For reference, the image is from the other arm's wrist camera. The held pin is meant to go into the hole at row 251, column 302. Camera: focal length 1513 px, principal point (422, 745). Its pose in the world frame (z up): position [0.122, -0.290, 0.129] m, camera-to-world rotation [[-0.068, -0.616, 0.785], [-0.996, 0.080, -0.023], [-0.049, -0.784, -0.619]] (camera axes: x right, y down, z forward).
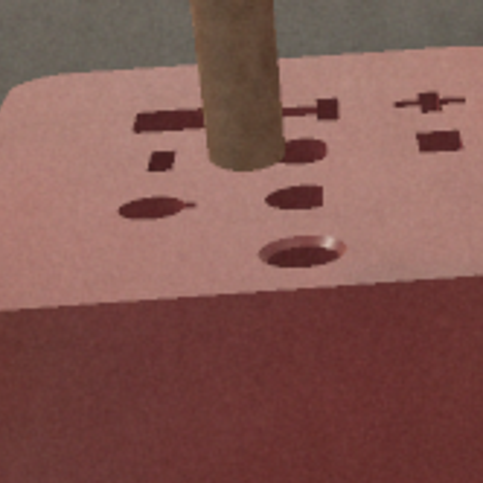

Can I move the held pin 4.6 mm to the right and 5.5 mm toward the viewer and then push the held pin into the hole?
No. That move goes the wrong way. Swing the held pin's top 8 deg away from the viewer, pivoting on its tip. Move the held pin 4.6 mm to the right and 5.5 mm away from the viewer. Then guide it straight in.
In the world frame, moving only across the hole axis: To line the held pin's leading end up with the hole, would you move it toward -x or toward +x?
+x
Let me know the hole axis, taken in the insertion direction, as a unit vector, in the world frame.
[0.00, 0.00, -1.00]
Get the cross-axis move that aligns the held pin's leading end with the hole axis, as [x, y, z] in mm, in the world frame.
[5.7, -4.3, 0.0]
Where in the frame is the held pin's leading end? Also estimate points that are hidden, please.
(247, 153)
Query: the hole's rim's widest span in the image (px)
73 px
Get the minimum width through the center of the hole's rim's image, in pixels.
26 px
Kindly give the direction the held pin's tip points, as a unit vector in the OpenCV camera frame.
[0.01, 0.69, 0.72]
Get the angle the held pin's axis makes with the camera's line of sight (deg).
65 deg
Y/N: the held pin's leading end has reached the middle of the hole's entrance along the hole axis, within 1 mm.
No
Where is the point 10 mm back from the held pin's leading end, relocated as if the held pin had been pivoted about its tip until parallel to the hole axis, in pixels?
(234, 45)
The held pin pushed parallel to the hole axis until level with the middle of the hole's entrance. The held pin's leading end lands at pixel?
(261, 274)
